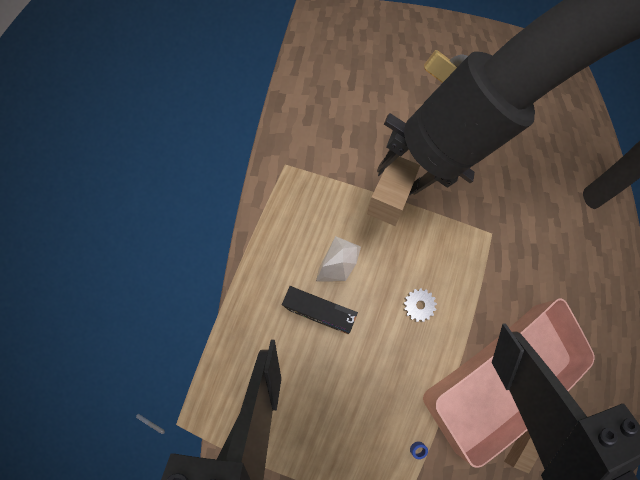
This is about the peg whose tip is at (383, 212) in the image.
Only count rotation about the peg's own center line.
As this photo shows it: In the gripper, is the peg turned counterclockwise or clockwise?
counterclockwise

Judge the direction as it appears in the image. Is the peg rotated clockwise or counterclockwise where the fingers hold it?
counterclockwise

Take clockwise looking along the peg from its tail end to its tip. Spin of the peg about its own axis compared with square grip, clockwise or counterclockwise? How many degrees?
clockwise, 20°

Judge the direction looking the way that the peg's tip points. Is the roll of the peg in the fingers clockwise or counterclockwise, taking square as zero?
clockwise
